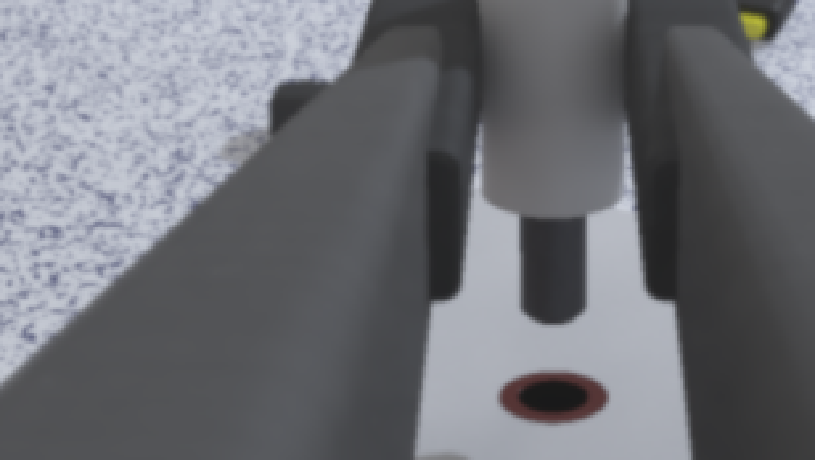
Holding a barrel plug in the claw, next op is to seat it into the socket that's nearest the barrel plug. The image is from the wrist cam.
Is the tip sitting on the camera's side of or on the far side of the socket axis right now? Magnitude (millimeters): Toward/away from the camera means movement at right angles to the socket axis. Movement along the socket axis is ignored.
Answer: 1 mm to the camera's side
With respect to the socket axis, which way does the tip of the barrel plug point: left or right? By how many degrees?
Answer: 0.0 degrees
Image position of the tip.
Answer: [553, 315]
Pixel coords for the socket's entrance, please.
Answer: [553, 396]
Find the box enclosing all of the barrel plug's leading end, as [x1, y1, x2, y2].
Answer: [529, 305, 576, 325]
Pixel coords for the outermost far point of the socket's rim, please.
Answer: [553, 380]
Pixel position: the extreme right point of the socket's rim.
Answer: [589, 396]
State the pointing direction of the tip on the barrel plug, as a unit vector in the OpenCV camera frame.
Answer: [0.00, 0.95, 0.30]
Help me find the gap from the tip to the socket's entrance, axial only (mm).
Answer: 8
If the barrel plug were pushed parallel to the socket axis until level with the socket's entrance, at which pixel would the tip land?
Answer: [553, 401]
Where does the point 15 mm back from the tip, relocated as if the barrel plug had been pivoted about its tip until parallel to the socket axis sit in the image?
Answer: [553, 143]
